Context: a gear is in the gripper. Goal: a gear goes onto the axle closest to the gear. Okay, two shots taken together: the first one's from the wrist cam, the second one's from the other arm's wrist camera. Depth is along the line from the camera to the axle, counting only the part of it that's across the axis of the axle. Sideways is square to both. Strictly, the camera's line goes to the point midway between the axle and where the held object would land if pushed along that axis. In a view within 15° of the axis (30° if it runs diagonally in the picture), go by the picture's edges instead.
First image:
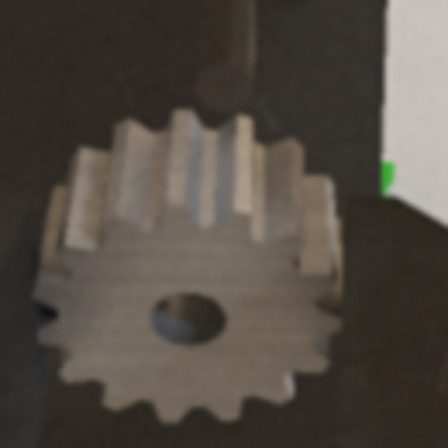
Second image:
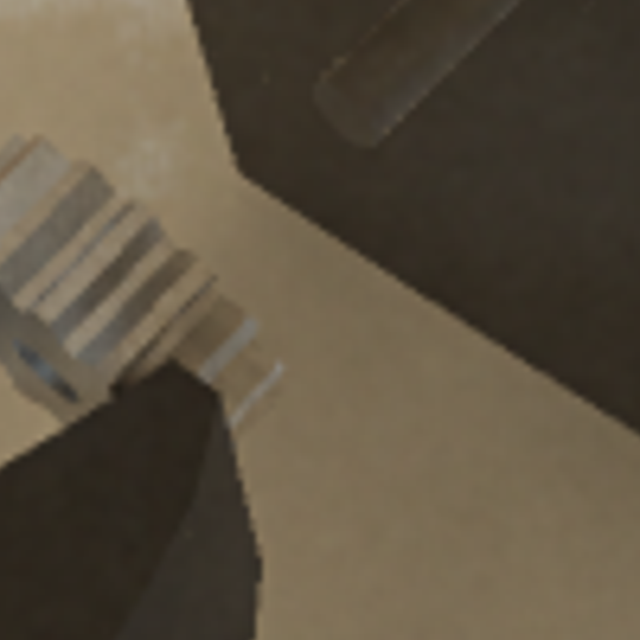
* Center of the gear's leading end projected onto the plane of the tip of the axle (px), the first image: (205, 82)
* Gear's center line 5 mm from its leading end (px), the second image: (87, 328)
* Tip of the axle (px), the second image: (343, 115)
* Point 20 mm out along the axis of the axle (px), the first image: (213, 273)
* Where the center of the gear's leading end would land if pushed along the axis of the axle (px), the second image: (322, 97)
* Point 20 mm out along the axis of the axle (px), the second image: (112, 339)
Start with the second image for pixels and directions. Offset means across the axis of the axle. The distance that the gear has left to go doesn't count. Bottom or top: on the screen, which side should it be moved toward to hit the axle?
bottom
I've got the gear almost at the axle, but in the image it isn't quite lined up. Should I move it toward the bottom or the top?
bottom
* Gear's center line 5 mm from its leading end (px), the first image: (191, 276)
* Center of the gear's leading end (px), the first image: (194, 219)
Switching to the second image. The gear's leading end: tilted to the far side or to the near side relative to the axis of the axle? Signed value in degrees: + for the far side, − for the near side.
-3.3
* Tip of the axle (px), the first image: (224, 88)
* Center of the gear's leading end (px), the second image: (144, 267)
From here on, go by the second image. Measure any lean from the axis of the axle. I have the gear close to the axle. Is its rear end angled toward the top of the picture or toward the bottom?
Bottom
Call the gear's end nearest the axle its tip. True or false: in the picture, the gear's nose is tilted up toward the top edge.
True
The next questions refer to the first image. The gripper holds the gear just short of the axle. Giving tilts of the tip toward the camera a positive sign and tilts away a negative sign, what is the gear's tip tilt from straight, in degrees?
+4.0°
